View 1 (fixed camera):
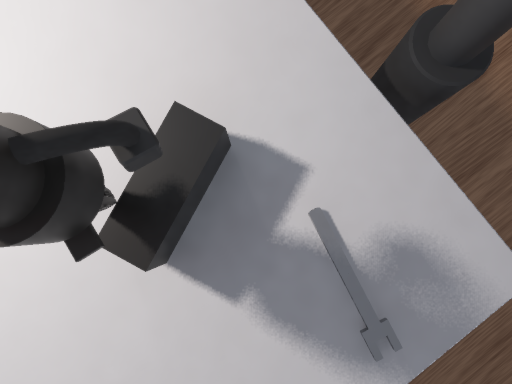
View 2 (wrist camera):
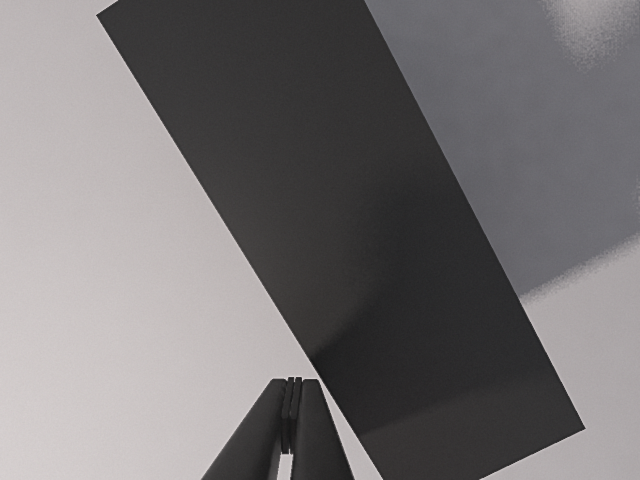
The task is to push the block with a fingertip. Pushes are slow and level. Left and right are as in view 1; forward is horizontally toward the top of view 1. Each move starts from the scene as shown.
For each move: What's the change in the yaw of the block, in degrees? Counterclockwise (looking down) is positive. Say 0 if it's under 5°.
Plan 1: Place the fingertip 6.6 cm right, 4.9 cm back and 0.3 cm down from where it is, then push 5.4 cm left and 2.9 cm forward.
-35
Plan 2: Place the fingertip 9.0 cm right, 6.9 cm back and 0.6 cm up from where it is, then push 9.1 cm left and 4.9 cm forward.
-39
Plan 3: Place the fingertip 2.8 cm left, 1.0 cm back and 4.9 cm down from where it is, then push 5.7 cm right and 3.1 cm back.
32
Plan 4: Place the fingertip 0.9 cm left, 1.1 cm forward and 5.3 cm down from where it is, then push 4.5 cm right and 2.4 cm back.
33
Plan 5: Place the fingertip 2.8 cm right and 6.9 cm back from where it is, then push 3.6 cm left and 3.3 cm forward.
-11
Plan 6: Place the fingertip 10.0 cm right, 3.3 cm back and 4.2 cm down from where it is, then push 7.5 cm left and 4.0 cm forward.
-43
